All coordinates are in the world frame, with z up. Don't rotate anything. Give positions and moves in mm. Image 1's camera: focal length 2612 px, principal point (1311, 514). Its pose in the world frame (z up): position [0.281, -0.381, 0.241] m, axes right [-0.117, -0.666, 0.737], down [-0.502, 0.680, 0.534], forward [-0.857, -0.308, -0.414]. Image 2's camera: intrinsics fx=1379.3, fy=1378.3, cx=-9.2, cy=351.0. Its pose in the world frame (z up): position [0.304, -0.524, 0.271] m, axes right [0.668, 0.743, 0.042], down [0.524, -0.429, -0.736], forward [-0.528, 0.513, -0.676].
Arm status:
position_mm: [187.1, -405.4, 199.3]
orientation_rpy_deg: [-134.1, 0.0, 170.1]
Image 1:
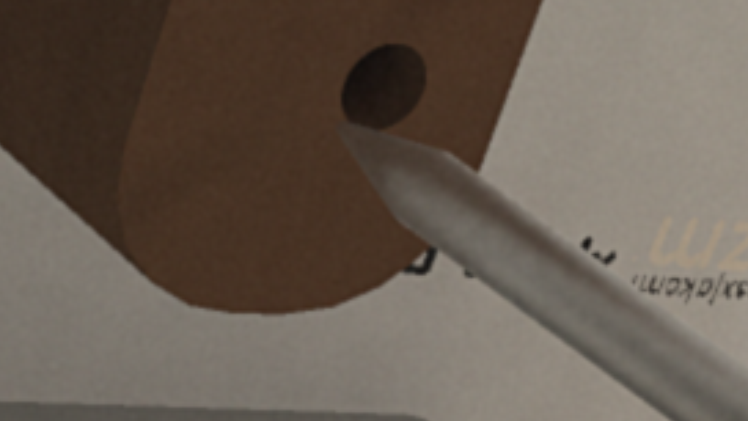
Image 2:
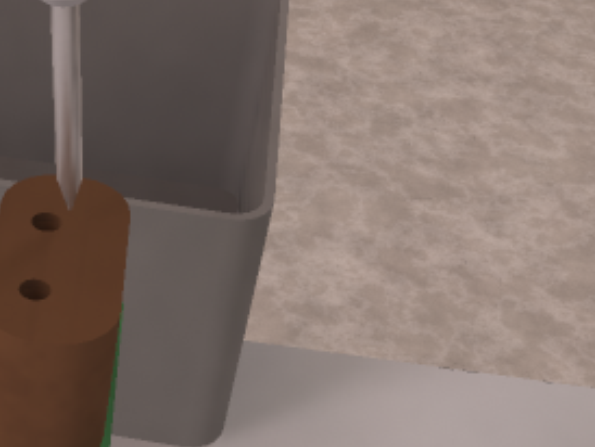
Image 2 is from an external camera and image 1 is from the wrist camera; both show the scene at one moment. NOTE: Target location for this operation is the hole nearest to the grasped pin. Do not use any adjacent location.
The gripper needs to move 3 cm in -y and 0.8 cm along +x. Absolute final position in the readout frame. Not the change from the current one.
[195.1, -435.4, 199.3]

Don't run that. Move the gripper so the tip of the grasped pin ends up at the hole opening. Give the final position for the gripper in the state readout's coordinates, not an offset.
[185.5, -408.5, 197.4]

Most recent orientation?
[-134.1, 0.0, 170.1]
